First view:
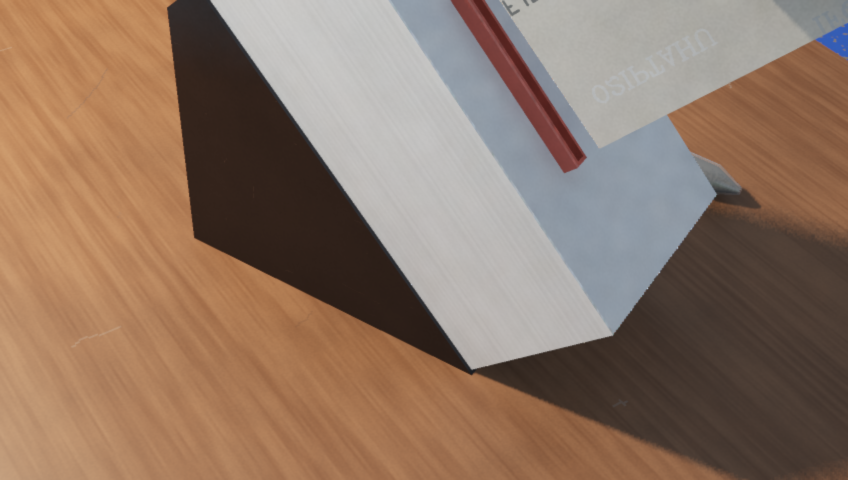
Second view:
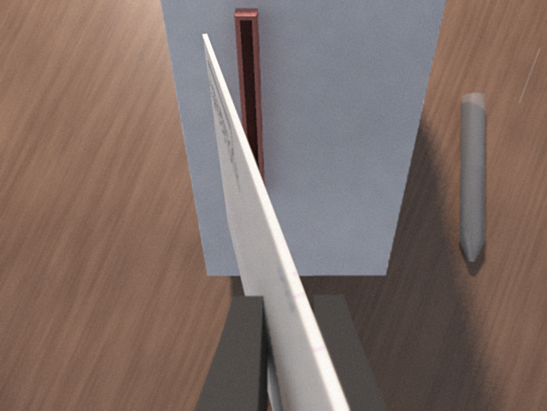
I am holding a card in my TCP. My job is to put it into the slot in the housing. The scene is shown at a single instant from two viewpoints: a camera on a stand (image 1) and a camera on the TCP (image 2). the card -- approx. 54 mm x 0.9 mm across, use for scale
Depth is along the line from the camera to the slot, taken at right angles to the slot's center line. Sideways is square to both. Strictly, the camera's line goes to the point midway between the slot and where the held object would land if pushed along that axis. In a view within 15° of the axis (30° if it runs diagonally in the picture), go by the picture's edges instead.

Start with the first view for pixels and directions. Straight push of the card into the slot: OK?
No. Tilt the card's tail end 4° toward the bottom of the picture and 14° nearer to the camera, pivoting on its leading end. Shift the card 8.0 mm further from the camera. Then guide it straight in.
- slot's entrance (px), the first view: (524, 71)
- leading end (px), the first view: (541, 61)
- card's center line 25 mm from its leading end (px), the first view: (623, 14)
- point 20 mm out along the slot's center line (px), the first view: (579, 45)
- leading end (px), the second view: (218, 141)
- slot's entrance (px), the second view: (251, 123)
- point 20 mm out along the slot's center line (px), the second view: (247, 162)
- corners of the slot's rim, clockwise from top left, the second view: (239, 20), (252, 20), (260, 200), (251, 200)
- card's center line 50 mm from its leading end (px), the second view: (258, 286)
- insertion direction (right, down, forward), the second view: [0.01, -0.64, 0.77]
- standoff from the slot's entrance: 13.4 mm
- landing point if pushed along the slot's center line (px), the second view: (223, 117)
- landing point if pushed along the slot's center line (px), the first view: (505, 79)
